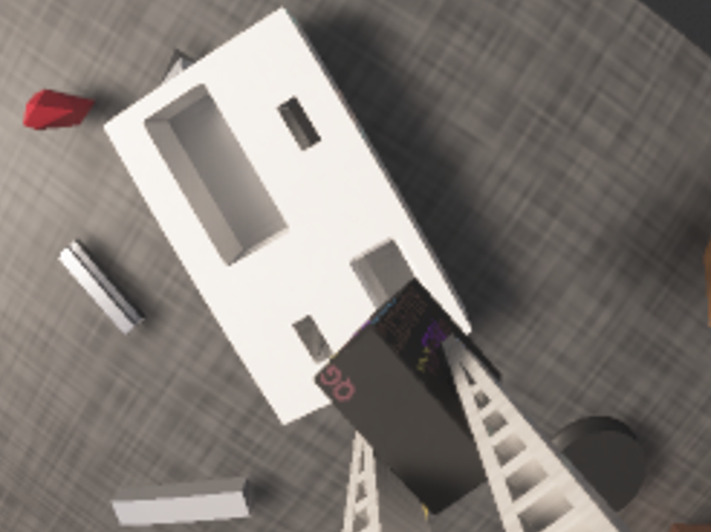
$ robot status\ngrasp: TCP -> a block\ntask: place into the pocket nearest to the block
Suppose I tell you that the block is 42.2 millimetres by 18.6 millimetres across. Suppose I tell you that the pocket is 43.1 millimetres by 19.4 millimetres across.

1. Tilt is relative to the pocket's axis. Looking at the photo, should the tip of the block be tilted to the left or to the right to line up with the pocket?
To the left.

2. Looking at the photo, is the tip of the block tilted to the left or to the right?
To the right.

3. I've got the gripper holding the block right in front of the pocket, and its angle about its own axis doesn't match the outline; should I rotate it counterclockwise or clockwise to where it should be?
Rotate it 13° clockwise.

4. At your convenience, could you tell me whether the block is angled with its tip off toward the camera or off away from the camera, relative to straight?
Away

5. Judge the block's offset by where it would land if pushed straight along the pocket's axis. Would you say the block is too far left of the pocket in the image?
No

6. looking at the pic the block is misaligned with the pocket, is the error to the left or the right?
to the right

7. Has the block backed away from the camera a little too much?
No

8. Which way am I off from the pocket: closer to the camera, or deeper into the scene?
Closer to the camera.

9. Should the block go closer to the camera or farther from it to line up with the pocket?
Farther
